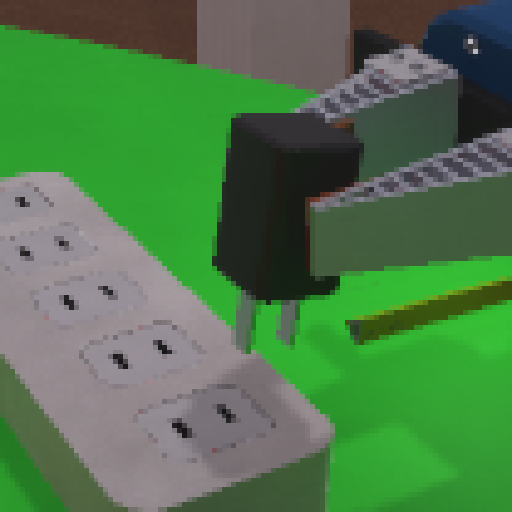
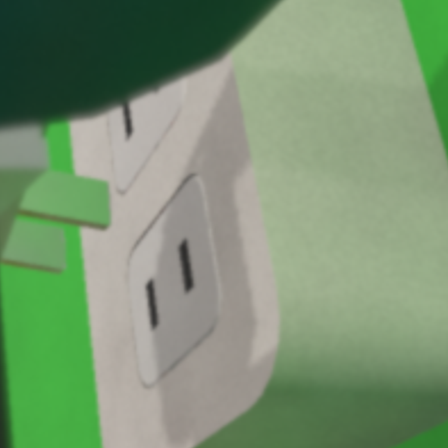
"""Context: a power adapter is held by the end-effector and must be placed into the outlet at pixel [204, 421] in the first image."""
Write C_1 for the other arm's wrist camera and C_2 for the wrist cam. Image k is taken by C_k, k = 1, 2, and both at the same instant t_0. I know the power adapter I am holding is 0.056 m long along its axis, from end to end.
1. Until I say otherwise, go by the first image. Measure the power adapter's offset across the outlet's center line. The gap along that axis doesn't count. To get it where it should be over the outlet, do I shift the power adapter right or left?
left

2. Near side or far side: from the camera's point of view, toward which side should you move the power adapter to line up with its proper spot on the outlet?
Near side

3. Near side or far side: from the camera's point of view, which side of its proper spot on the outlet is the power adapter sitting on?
Far side

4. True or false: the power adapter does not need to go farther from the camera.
True

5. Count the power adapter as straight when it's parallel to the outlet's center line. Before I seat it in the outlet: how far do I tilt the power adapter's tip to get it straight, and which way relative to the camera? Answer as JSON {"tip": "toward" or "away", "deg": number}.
{"tip": "away", "deg": 7}

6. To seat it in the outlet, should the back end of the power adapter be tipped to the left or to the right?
left

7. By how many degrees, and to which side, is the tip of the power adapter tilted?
6° to the left
